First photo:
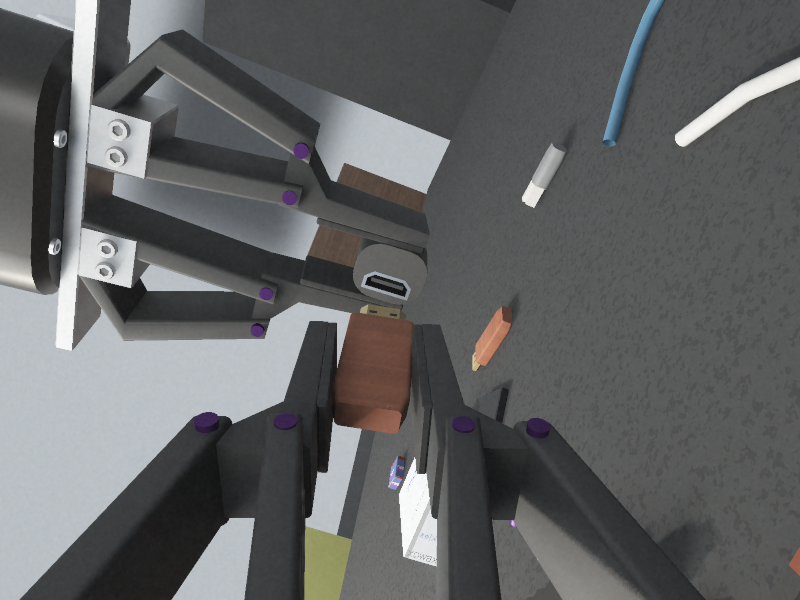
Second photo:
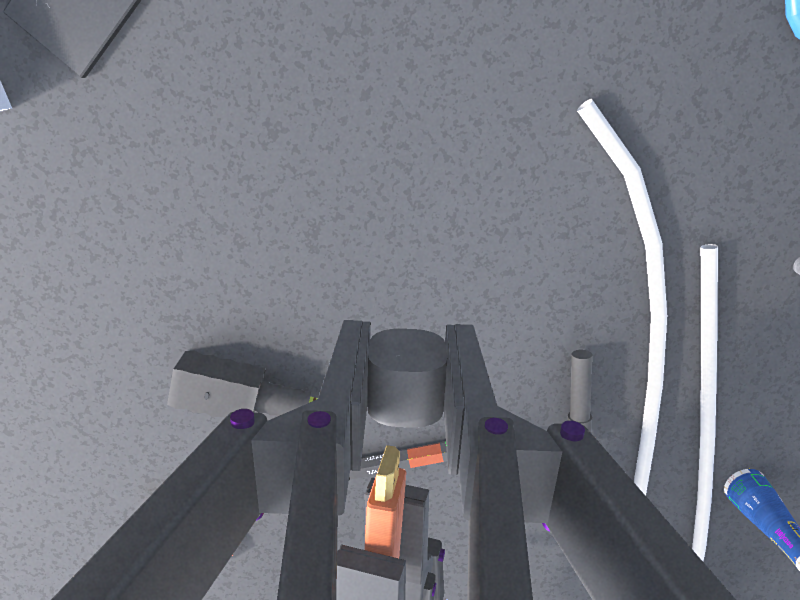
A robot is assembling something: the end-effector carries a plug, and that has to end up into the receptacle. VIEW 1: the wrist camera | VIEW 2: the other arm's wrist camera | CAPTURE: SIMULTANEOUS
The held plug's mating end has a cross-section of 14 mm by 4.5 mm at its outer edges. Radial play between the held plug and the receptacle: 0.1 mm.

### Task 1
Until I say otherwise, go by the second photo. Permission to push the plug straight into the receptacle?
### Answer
No. Turn the plug 9° clockwise, as seen from its tail end. Then slide it straight in.
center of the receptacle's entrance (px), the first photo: [386, 284]
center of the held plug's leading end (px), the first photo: [383, 312]
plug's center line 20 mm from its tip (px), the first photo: [377, 348]
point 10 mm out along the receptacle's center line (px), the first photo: [385, 298]
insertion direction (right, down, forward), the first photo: [0.03, -0.46, 0.89]
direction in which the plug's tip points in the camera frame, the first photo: [0.04, -0.49, 0.87]
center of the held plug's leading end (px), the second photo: [389, 460]
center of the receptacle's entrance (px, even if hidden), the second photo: [391, 400]
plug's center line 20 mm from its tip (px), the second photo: [385, 515]
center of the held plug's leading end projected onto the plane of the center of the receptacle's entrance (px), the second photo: [391, 400]
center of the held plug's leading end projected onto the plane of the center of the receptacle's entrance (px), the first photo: [386, 284]
